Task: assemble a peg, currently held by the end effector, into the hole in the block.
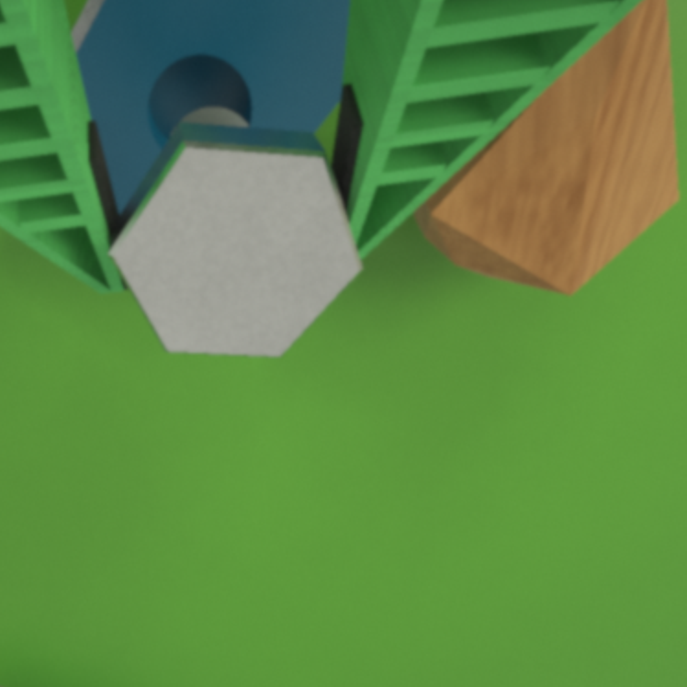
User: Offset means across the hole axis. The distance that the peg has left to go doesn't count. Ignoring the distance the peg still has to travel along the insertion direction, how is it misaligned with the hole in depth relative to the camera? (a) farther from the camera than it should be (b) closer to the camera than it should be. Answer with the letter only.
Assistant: a
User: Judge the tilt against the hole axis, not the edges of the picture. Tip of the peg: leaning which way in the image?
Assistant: Left
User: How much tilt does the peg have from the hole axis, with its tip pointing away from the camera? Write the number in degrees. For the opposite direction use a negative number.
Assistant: 0
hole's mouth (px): (199, 113)
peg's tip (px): (211, 155)
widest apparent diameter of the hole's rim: 112 px
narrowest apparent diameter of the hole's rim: 104 px
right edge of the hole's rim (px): (251, 104)
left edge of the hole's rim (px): (148, 121)
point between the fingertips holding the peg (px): (227, 258)
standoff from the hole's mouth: 17.0 mm
